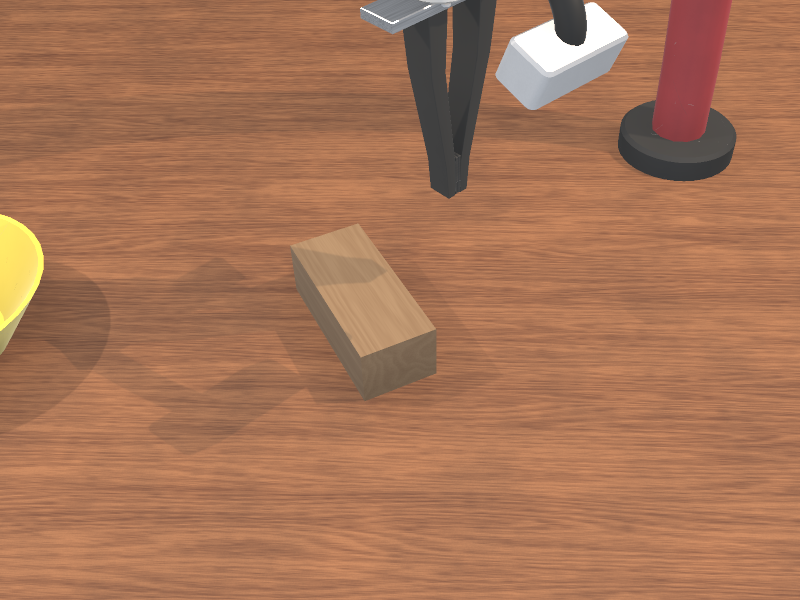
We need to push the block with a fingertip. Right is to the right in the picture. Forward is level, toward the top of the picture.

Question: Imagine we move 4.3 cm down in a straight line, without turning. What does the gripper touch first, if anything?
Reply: Nothing
